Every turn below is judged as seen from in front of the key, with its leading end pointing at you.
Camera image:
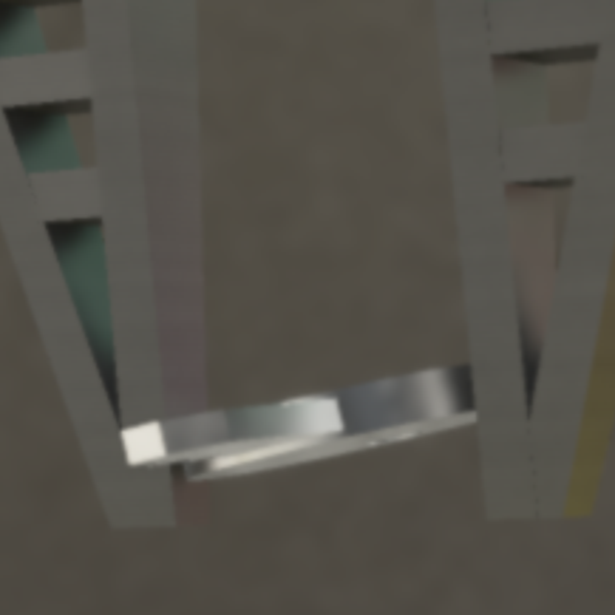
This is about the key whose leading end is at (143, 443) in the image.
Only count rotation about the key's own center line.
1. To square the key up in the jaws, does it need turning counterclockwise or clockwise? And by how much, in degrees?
Clockwise, 11 deg
